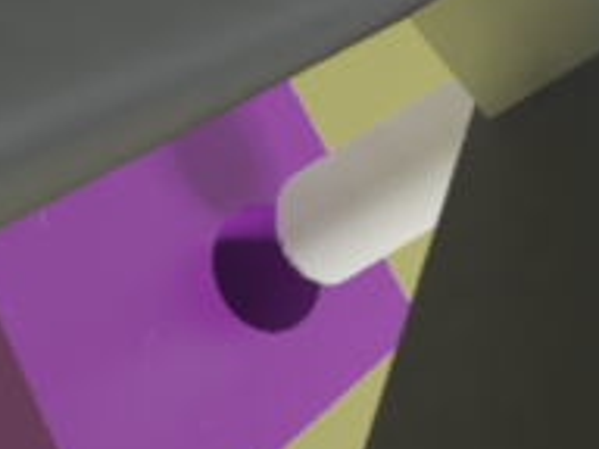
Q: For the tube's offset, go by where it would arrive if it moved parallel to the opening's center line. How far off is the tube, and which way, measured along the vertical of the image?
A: 0.6 mm toward the top

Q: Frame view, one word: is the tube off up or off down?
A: up

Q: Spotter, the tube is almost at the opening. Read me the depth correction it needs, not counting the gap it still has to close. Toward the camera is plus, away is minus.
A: +0.8 mm

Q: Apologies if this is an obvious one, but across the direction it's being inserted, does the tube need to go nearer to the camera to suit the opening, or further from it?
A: nearer

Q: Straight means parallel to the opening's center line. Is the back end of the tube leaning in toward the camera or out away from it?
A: away

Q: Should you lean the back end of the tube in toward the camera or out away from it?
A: toward
